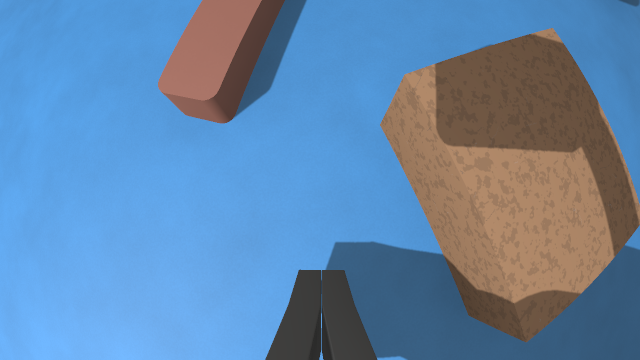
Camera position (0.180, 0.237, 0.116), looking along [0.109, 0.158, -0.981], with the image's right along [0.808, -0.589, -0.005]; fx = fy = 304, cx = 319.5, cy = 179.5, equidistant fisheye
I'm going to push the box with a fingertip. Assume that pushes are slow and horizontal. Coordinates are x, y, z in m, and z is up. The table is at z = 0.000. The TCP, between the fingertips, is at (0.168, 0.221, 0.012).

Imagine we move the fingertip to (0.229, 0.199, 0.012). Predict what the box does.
It slides, and turns counterclockwise by about 10° (seen from above).
